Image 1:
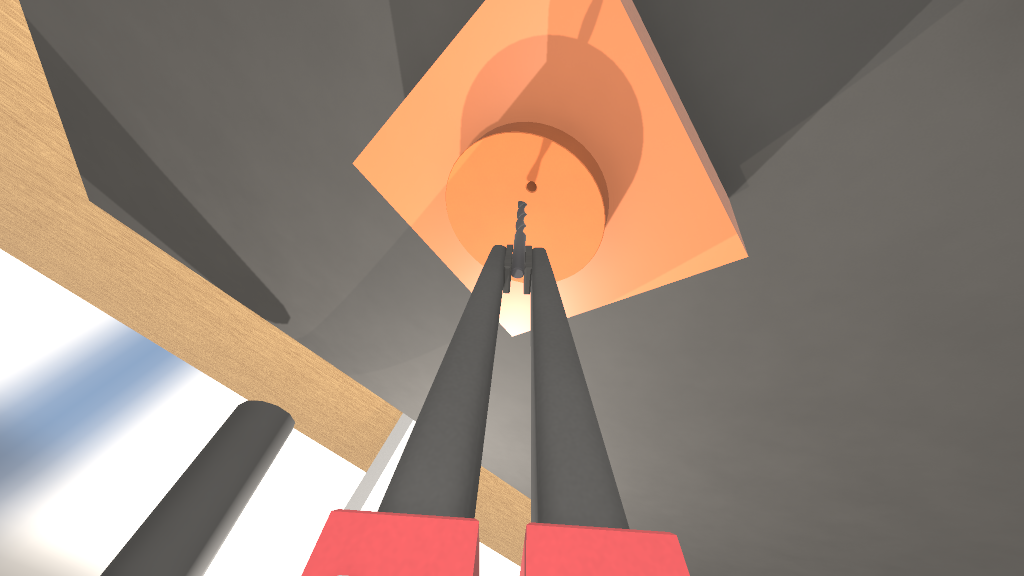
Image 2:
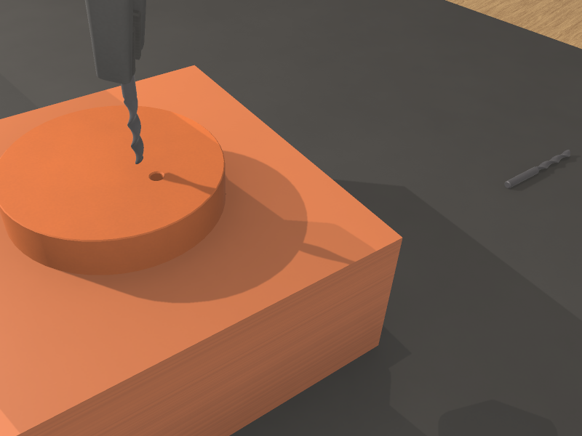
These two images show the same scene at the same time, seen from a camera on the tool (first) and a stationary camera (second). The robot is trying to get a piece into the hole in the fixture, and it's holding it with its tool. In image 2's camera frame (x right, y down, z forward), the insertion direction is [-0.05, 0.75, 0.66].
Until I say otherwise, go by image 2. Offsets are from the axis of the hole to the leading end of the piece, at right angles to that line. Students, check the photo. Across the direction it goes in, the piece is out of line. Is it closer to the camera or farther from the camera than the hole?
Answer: Farther

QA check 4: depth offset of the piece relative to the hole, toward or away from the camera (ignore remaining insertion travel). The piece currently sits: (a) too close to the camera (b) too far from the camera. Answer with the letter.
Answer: b

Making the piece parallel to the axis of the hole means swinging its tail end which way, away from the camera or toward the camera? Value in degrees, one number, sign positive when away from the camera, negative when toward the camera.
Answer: 15.7

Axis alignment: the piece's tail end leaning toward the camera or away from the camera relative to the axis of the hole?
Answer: toward

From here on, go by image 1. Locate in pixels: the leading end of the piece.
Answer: (522, 203)

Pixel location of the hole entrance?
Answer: (531, 186)

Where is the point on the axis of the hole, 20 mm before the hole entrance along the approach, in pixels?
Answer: (518, 206)

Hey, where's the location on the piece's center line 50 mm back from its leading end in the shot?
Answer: (518, 259)

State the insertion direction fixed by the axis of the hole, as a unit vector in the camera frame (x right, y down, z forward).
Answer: [0.31, -0.62, 0.72]

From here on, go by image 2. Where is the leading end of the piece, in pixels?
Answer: (139, 160)

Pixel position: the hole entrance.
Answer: (156, 176)

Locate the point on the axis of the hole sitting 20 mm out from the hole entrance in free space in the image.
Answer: (151, 129)

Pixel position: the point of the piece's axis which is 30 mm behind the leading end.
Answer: (130, 101)

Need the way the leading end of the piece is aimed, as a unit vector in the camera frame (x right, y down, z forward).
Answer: [-0.11, 0.55, 0.83]

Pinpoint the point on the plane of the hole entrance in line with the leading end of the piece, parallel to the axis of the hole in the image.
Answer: (140, 170)

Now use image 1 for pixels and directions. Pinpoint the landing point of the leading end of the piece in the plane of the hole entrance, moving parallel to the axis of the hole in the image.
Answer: (525, 199)
